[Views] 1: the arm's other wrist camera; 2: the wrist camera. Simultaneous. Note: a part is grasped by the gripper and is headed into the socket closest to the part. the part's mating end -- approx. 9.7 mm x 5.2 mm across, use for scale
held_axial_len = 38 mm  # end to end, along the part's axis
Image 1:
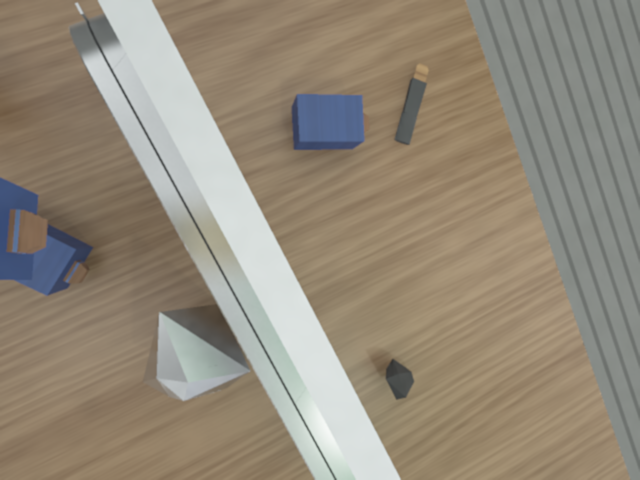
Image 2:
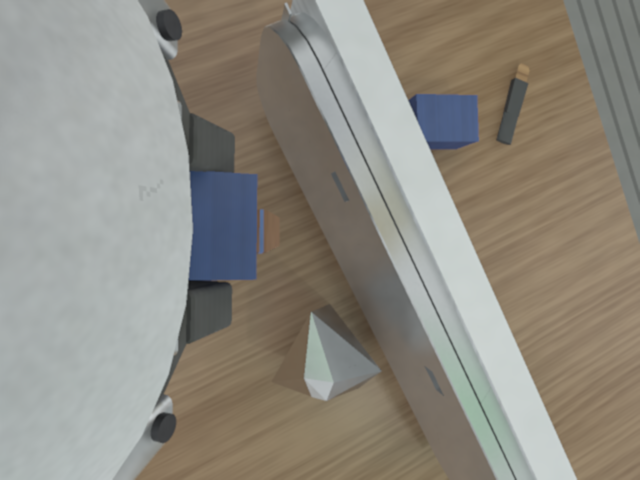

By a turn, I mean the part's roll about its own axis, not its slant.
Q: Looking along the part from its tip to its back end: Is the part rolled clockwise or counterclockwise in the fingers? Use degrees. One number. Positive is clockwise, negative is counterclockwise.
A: +8
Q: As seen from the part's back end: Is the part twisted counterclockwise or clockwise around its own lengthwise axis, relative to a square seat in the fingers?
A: counterclockwise
